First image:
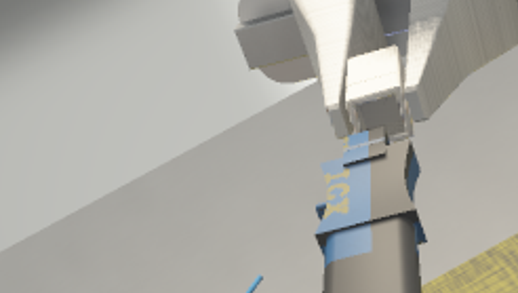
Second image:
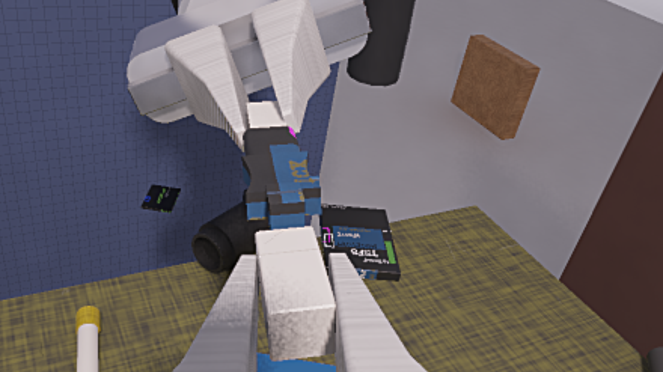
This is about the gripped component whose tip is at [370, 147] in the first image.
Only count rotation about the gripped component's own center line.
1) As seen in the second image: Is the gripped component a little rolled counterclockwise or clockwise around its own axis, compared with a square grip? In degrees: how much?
17° clockwise
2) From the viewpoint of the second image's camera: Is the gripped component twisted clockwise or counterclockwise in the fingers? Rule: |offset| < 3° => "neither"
clockwise
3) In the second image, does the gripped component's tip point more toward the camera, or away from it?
toward
